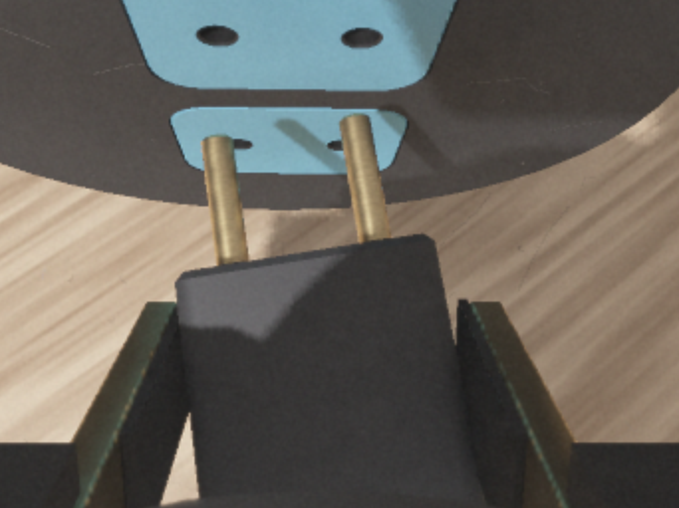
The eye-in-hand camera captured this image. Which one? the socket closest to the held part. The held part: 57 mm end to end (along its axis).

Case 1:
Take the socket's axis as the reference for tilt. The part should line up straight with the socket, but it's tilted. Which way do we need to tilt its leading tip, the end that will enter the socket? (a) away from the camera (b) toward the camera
a

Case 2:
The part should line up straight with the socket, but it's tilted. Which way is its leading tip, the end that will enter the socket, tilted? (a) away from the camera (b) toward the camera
b

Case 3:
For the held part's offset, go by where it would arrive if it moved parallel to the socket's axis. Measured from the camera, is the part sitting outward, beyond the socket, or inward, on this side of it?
Outward

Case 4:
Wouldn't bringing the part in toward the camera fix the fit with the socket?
Yes

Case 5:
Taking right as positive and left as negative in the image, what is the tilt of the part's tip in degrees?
-9°

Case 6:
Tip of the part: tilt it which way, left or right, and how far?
9° to the right

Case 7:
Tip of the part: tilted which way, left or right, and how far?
9° to the left
